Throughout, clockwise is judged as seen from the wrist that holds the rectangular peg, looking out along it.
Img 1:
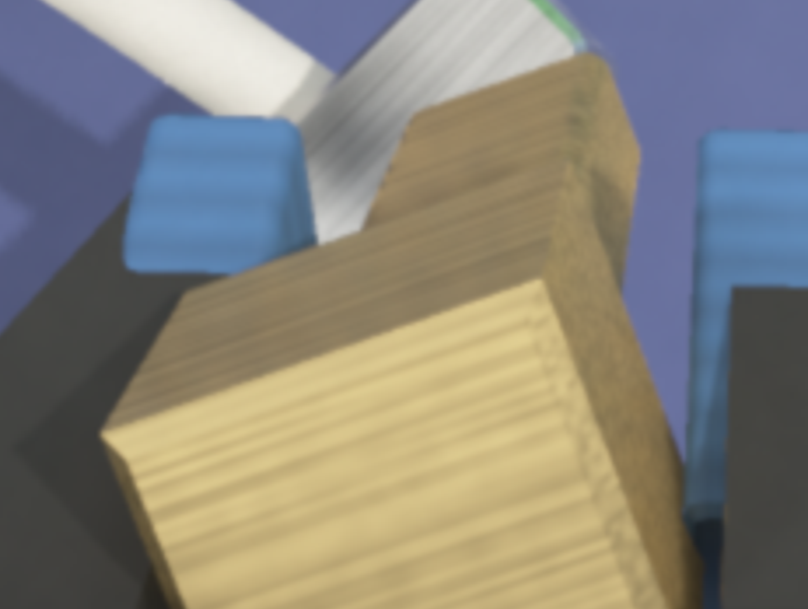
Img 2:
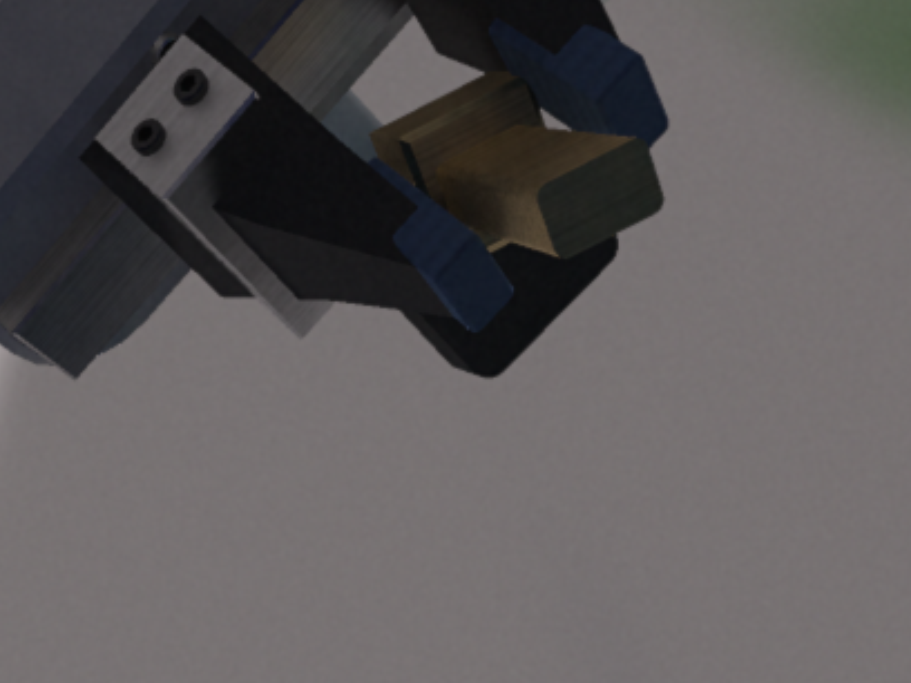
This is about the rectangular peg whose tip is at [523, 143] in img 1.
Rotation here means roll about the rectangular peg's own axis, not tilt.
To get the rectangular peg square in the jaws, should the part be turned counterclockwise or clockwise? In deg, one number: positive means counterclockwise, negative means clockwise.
-22
